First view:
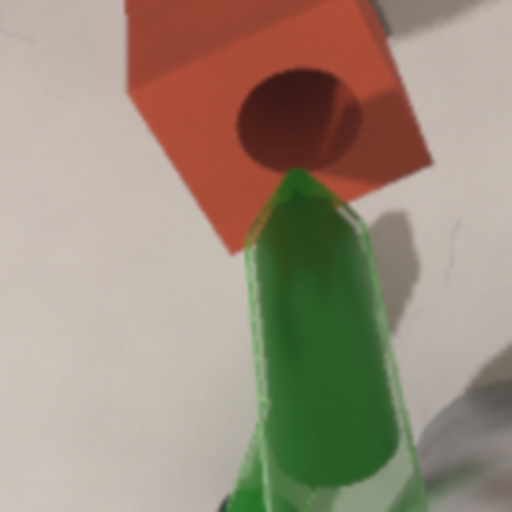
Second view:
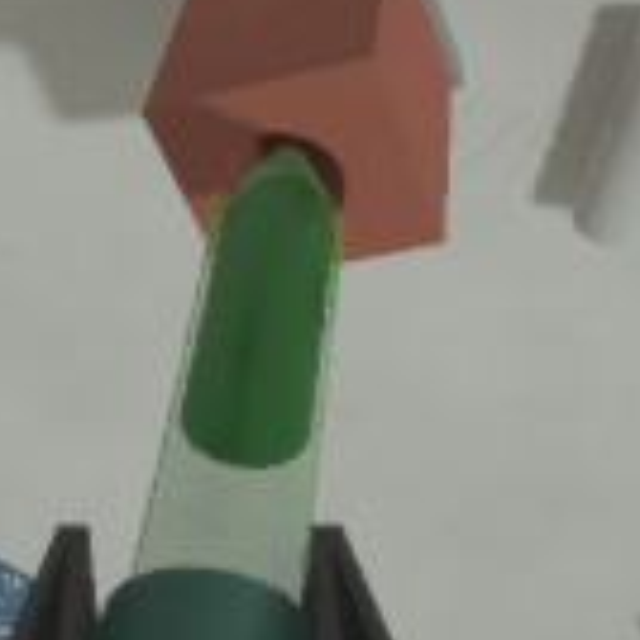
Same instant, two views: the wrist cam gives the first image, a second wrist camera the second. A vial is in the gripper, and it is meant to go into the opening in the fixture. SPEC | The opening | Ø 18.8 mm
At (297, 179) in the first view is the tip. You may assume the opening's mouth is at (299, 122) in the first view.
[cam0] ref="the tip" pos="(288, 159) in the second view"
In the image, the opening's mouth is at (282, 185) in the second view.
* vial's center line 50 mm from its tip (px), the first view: (335, 435)
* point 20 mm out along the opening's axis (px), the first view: (317, 201)
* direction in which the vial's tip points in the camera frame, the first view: [-0.15, -0.52, 0.84]
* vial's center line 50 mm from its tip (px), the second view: (246, 416)
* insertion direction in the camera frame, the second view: [0.18, -0.52, 0.84]
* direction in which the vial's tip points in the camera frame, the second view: [0.15, -0.50, 0.85]
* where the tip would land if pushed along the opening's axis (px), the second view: (292, 144)
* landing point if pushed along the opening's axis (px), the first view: (294, 165)
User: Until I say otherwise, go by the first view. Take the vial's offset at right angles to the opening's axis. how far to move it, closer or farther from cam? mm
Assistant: closer, 7 mm
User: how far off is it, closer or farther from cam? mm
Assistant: farther, 7 mm
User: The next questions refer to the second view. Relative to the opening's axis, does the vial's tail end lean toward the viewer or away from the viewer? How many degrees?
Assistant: toward, 1.3 degrees
